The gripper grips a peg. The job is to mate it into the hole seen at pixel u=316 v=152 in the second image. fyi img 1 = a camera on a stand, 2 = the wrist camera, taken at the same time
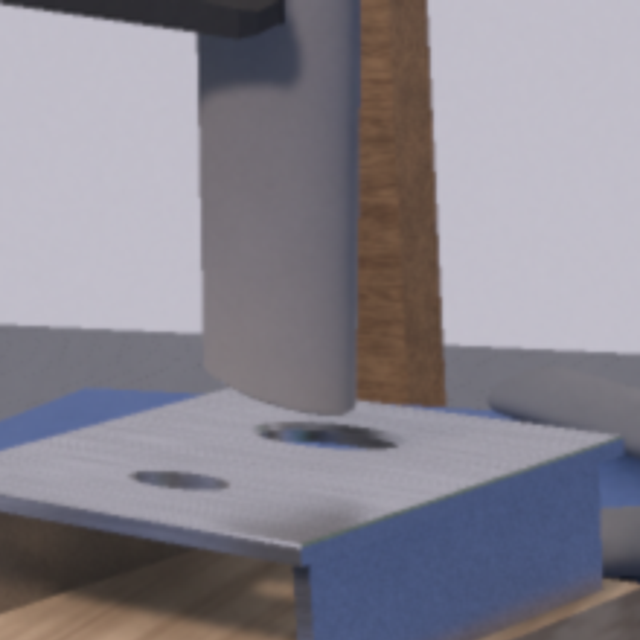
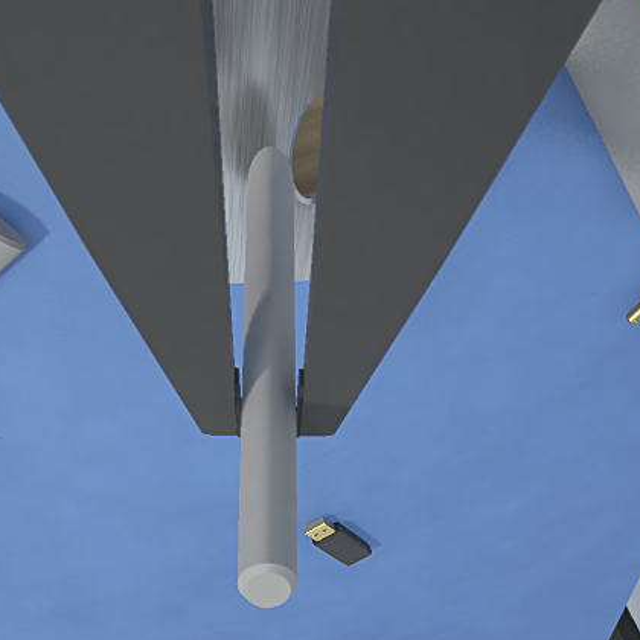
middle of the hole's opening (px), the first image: (327, 435)
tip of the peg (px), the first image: (278, 390)
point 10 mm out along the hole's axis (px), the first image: (323, 369)
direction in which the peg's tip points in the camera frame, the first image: [-0.02, 0.83, 0.56]
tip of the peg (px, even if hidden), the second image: (270, 186)
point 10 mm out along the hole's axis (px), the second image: (326, 176)
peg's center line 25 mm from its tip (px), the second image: (269, 273)
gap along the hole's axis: 9.7 mm
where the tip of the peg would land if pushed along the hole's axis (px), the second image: (262, 163)
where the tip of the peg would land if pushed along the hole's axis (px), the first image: (283, 455)

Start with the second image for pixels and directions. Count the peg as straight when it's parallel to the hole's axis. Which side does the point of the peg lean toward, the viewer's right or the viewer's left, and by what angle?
The viewer's right, 15°

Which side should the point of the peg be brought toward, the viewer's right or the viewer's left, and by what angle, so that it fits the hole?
The viewer's left, 15°

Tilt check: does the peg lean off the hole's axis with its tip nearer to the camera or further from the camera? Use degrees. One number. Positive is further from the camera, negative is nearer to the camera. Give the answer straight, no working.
-9

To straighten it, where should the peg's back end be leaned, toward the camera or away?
It should be leaned toward the camera.

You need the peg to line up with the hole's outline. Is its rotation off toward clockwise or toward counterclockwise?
It's off toward counterclockwise.

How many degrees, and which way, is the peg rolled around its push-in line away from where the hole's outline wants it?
6° counterclockwise.

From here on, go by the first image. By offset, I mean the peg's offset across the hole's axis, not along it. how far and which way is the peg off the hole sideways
6.7 mm left

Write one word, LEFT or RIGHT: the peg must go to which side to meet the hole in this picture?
RIGHT

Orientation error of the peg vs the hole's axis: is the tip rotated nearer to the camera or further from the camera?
further

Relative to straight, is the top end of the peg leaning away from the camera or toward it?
It leans 17 degrees toward the camera.
